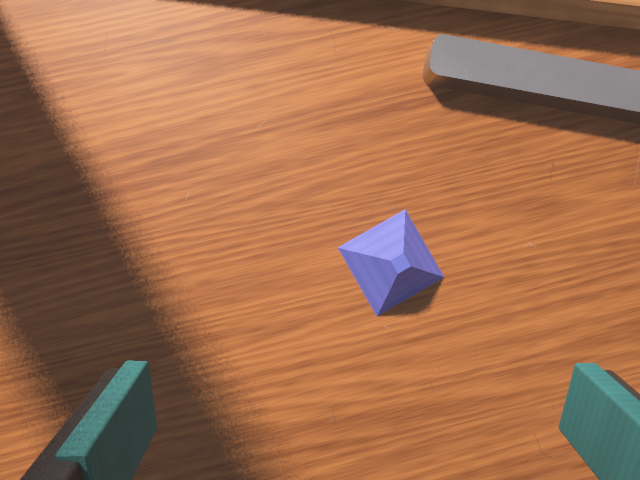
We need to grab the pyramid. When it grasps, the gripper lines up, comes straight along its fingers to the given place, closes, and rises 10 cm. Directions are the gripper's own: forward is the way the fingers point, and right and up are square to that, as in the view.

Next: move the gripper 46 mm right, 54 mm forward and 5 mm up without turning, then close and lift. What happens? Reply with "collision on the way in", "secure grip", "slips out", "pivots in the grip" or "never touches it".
slips out

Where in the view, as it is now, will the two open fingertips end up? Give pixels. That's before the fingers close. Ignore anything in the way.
(328, 287) and (597, 289)
